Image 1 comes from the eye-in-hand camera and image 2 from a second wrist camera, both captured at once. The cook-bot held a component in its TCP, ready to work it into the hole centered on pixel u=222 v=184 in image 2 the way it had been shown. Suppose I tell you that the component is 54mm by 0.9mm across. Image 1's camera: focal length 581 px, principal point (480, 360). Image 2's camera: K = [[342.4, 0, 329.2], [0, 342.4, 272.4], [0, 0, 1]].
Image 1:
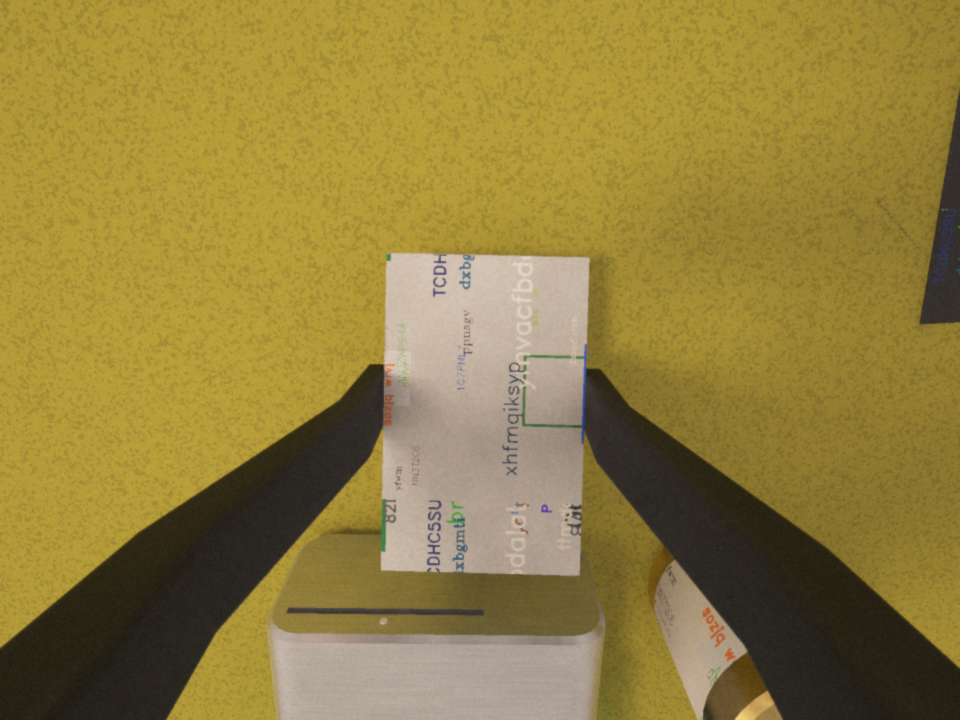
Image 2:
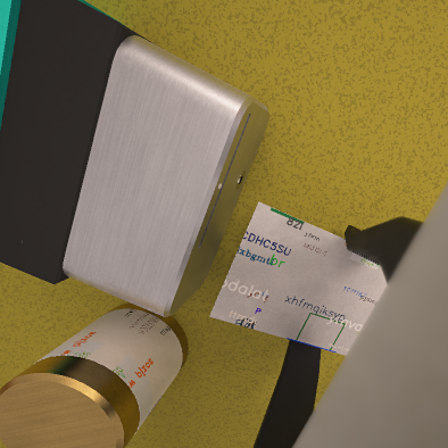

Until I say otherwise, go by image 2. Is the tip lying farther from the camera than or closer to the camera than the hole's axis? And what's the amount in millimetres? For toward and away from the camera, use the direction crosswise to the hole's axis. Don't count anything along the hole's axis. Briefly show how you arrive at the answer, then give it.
Image 2: tip at (232, 262), hole at (222, 184)
Image 1: tip at (480, 572), hole at (385, 611)
Let g be the gap along the axis, d the offset away from image 2's camera, and s the offset downward in image 2
s ≈ 25.8 mm
In image 2 it looks 15.2 mm out along the axis: 0.97 g + 0.23 d - 0.02 s = 15.2
In image 1 it looks 25.7 mm across the axis (right is positive): 0.46 d + 0.89 s = 25.7
Solving: g = 14.8 mm, d = 6.0 mm
Final answer: 6.0 mm farther

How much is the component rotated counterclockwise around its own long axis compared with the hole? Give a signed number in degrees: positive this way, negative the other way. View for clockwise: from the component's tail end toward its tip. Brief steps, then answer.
Across its tip, its midline runs from (210, 313) to (257, 204)
Matched to the hole, that would run from (210, 312) to (257, 205)
So it's rolled about 1° clockwise
Final answer: -1

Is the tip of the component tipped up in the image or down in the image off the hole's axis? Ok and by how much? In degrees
4 degrees down

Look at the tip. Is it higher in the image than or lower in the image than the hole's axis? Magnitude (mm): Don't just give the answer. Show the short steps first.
Tip at (232, 262), hole at (222, 184)
Gap along the axis ≈ 14.8 mm
Pushed straight in, it lands at (198, 246)
Its miss has a component of 66.0 px down in the image
Scale that way ≈ 2.55 px/mm
Offset = 66.0 / 2.55 = 25.9 mm
Final answer: 25.9 mm lower

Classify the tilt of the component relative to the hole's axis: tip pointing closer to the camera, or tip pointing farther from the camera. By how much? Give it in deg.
14 degrees closer
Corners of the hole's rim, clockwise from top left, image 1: (288, 607), (483, 609), (483, 615), (285, 613)
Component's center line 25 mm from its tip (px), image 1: (482, 481)
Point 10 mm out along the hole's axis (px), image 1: (384, 581)
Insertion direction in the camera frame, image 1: [-0.02, 0.96, 0.29]
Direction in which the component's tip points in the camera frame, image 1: [-0.02, 1.00, 0.04]
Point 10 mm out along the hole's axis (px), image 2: (247, 196)
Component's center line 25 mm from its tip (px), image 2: (288, 281)
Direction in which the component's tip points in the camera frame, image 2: [-0.87, -0.33, -0.38]
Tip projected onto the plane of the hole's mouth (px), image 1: (479, 617)

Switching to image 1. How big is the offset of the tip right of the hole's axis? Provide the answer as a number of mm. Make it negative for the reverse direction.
+26.2

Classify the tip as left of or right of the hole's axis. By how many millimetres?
26.2 mm right

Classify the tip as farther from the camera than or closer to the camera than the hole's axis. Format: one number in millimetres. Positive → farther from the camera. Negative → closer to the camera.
-4.1
